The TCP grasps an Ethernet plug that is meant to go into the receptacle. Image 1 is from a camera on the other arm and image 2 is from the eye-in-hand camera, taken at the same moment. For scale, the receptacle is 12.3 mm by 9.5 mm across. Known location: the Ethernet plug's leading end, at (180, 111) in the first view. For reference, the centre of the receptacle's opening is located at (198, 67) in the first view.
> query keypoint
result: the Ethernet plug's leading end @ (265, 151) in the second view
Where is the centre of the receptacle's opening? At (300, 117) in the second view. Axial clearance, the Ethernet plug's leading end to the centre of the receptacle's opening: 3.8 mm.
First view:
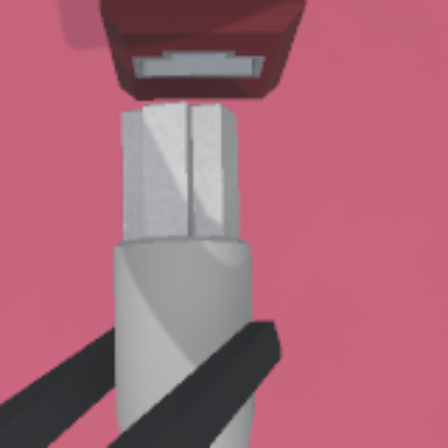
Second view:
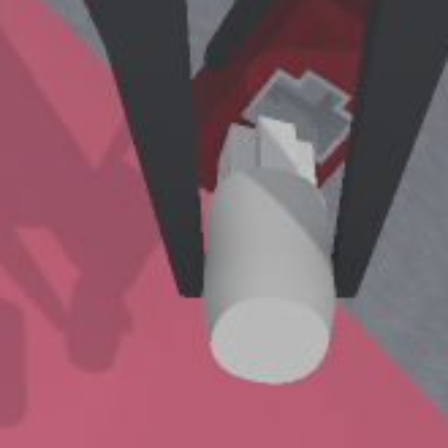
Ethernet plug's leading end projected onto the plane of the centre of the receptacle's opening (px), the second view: (265, 137)
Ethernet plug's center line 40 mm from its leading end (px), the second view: (269, 342)
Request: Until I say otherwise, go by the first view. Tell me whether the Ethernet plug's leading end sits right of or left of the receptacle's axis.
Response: left
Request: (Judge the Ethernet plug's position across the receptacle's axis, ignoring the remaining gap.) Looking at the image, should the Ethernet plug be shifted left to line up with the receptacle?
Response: No
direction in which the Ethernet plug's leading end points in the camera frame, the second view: [-0.02, -0.75, 0.66]
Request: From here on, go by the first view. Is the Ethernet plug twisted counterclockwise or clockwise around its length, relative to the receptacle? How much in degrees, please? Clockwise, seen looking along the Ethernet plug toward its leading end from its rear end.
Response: counterclockwise, 18.4°
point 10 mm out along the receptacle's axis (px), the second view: (303, 154)
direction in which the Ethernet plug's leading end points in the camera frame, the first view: [-0.02, -0.99, 0.12]
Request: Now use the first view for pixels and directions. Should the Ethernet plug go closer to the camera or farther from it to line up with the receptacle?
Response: Closer
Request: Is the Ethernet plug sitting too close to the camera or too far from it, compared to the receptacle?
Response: Too far
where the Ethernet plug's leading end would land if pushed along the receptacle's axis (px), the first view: (179, 78)
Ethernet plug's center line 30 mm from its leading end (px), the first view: (184, 376)
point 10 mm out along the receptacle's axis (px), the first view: (199, 156)
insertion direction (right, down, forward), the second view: [-0.02, -0.75, 0.66]
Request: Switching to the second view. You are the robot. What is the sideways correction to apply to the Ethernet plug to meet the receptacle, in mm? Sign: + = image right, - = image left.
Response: +5.1 mm
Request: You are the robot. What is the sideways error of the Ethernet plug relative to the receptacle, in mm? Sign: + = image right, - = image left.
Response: -5.1 mm
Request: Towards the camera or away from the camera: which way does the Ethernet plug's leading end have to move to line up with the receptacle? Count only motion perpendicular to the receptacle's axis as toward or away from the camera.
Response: towards
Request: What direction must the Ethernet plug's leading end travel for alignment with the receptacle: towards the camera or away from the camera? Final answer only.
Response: towards
